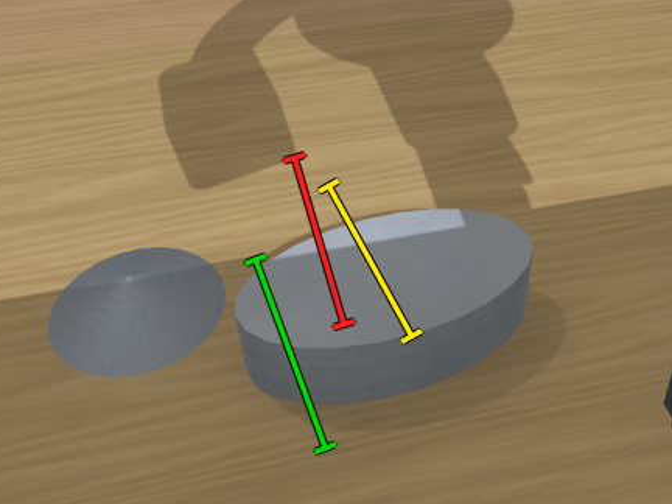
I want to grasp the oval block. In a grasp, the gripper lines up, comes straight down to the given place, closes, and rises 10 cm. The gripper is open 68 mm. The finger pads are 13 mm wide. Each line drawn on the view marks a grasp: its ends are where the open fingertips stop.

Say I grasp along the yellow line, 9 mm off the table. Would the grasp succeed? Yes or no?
No
